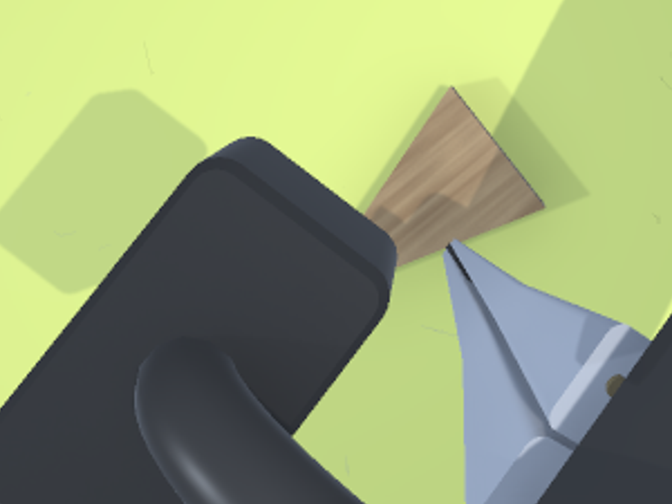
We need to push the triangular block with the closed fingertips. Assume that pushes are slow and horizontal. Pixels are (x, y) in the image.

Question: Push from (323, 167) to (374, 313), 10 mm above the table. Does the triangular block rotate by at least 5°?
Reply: Yes.

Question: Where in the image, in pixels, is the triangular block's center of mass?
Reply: (435, 196)
